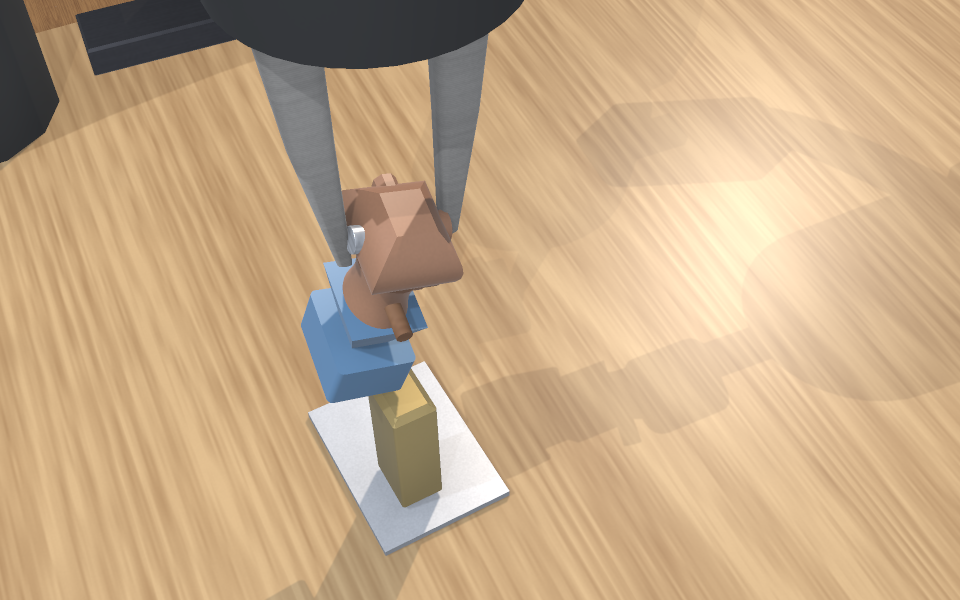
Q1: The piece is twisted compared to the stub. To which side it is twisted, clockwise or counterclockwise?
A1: Clockwise
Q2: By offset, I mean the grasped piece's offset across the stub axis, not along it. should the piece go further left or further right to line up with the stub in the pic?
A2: further right
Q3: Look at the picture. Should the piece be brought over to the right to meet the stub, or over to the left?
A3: right
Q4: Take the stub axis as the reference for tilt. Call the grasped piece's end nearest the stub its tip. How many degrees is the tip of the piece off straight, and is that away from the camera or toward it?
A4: 8°, away from the camera
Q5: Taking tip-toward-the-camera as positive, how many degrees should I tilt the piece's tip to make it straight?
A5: 8 degrees
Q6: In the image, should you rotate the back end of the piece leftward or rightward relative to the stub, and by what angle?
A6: Leftward, 17°
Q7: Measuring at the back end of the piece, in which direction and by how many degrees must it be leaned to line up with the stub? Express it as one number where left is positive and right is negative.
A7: +17°
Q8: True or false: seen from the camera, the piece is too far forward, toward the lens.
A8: False
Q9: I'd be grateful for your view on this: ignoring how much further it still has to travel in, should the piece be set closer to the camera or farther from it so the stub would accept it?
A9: closer
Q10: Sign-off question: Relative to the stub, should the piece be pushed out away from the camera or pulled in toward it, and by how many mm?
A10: In toward the camera, 9.4 mm
